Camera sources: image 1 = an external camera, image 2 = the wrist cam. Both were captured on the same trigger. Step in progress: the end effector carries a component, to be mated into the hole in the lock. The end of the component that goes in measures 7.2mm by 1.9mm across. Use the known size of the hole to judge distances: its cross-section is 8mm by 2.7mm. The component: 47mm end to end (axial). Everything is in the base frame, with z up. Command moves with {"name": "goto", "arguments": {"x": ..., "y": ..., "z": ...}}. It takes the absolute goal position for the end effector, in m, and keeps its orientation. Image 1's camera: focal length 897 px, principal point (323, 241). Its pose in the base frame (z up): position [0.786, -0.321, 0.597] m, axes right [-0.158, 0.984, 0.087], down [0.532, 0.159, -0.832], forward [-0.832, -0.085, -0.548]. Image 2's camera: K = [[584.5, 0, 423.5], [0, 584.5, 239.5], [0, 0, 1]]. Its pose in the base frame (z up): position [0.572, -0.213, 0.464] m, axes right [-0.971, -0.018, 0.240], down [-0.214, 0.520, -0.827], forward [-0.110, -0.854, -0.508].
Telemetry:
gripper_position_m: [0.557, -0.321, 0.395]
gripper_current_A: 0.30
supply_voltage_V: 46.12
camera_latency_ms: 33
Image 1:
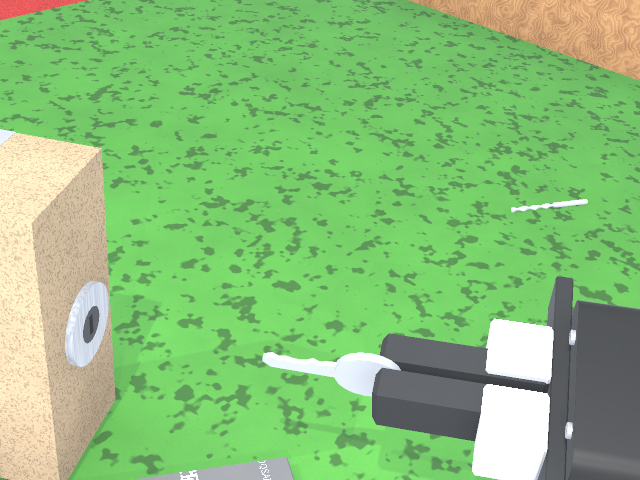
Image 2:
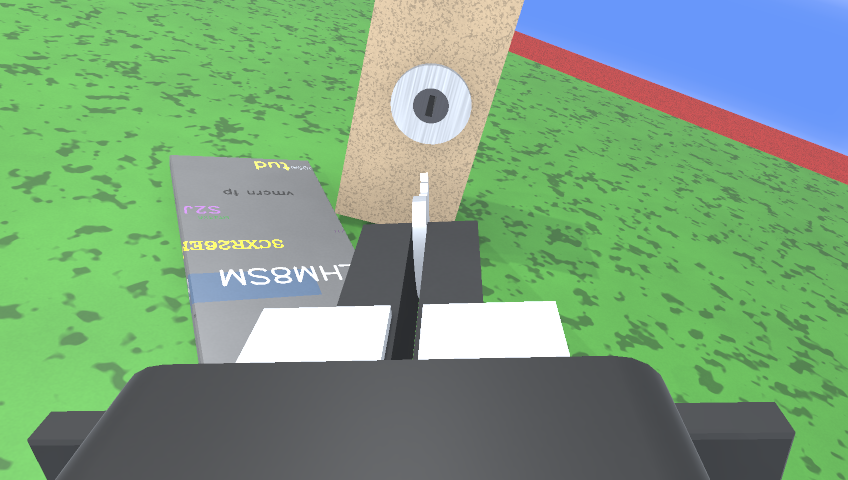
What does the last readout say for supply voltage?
46.12 V
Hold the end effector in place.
{"name": "goto", "arguments": {"x": 0.557, "y": -0.321, "z": 0.395}}
